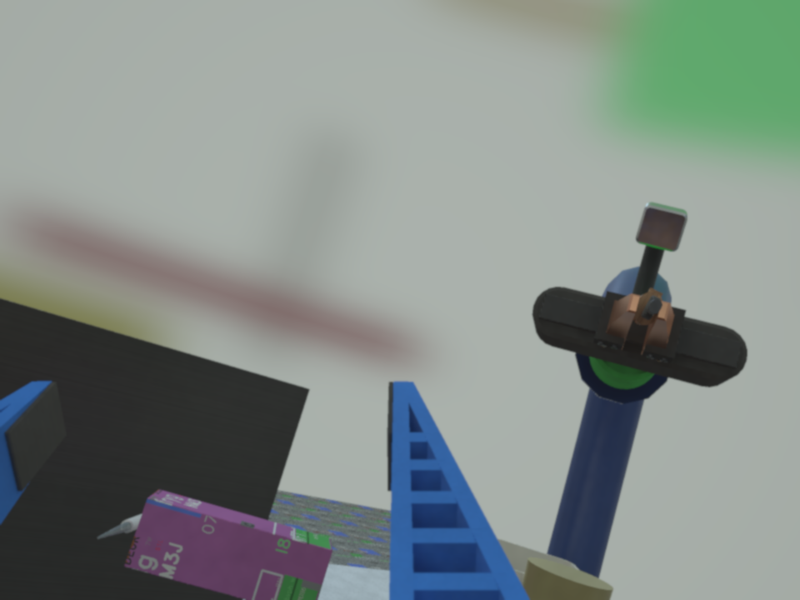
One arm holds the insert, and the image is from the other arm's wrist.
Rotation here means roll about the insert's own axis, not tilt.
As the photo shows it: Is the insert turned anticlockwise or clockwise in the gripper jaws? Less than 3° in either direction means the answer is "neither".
clockwise

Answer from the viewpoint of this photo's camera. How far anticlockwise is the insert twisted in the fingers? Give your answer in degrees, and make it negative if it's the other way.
-12

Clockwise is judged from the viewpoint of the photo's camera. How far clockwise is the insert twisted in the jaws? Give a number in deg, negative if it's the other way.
12

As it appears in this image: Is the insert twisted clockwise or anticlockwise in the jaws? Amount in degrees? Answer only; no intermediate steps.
12° clockwise
